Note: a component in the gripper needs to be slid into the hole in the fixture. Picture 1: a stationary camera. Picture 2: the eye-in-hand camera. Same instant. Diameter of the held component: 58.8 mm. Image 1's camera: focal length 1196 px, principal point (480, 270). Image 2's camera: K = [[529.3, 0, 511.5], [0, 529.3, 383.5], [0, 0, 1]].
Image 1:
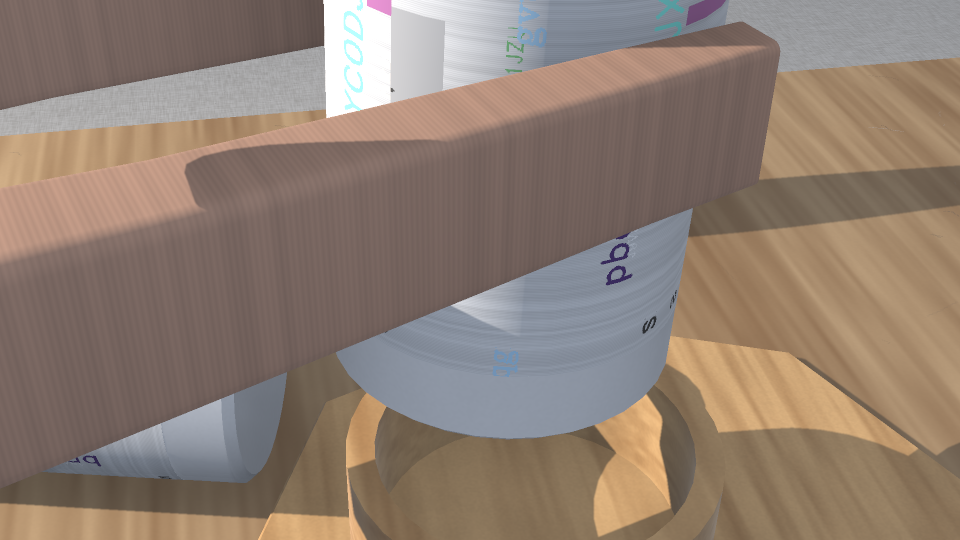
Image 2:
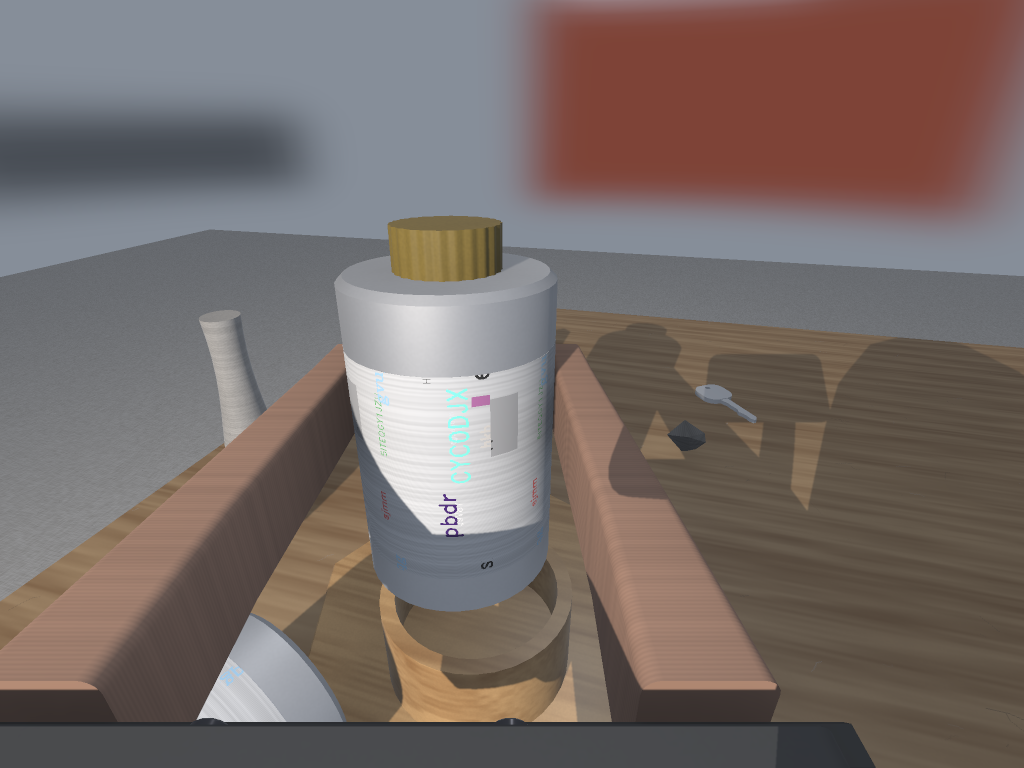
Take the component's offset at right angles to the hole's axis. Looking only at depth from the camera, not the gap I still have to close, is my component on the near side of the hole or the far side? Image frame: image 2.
It's on the near side.
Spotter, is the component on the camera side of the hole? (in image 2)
Yes
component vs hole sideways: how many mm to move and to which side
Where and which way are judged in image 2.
4.7 mm, right
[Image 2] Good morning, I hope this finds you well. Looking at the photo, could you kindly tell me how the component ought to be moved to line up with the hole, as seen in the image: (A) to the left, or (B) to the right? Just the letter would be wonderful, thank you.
B
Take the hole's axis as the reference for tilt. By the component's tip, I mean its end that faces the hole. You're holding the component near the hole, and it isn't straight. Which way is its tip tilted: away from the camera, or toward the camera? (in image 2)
toward
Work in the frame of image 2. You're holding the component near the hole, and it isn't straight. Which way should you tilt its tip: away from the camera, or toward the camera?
away
